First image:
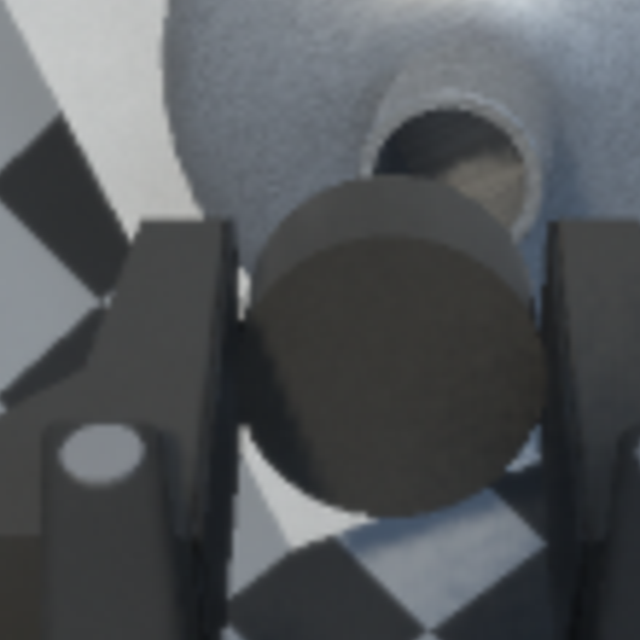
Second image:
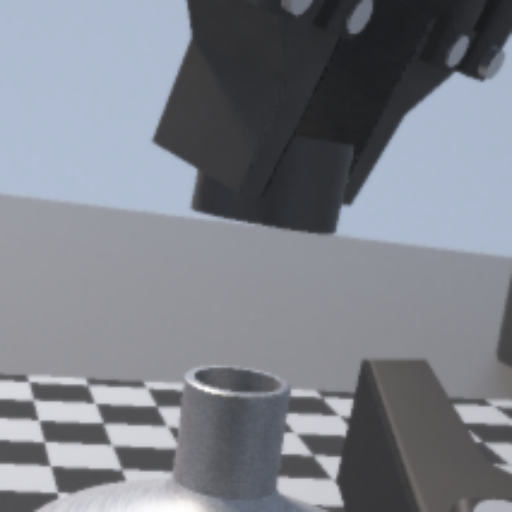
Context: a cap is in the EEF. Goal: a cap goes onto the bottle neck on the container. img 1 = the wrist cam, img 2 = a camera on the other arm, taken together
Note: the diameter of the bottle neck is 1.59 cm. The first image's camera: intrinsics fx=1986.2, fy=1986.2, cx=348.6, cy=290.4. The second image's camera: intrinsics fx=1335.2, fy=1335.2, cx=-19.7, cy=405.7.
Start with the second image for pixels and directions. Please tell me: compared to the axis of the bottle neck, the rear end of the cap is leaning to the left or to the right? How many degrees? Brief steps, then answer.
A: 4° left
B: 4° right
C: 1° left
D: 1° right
Leading end at [261, 221]
10 mm back along its center line: [276, 151]
If it were straight, that would be at [271, 151]
The difference has a component of 5.2 px to the right
At about 7.22 px/mm, that's 5.2 / 7.22 = 0.7 mm
Its rear end leans asin(0.7 / 10) = 4° that way, so its leading end points to the left
=> B

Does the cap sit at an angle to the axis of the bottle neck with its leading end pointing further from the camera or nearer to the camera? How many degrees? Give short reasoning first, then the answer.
If it were straight, the cap would be seen about 81° from end-on
It's seen about 87° from end-on
Its rear end leans 87 - 81 = 6° further from the camera, so its leading end points nearer to the camera
=> 6° nearer

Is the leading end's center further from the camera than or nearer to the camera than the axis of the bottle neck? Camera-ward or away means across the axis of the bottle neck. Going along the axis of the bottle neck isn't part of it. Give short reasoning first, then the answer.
The second image: leading end at [261, 221], bottle neck at [237, 380]
The first image: leading end at [390, 308], bottle neck at [449, 183]
Let g be the gap along the axis, d the offset away from the second image's camera, and s the offset to the right in the second image
s ≈ 0.5 mm
In the second image it looks 22.9 mm out along the axis: 0.96 g + 0.27 d = 22.9
In the first image it looks 9.9 mm out along the axis: 0.33 g - 0.66 d + 0.67 s = 9.9
Solving: g = 24.5 mm, d = -2.2 mm
=> Nearer

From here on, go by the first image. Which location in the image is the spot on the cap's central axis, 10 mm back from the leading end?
[390, 366]

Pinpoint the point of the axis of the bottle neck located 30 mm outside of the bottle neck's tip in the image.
[406, 319]

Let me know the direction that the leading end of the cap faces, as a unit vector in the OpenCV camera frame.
[0.02, -0.38, 0.92]

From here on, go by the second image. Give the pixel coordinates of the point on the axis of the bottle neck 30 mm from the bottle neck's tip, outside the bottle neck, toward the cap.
[263, 180]

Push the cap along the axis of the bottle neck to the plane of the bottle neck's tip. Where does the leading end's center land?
[240, 384]

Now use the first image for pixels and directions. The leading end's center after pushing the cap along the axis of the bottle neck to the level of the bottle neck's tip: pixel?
[427, 200]

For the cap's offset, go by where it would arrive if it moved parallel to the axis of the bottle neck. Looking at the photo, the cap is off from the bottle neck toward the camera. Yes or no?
No

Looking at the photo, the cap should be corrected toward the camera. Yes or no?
Yes

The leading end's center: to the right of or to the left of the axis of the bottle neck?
Left

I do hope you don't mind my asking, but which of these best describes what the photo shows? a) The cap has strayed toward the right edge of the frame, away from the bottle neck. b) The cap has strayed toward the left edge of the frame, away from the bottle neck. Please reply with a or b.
b
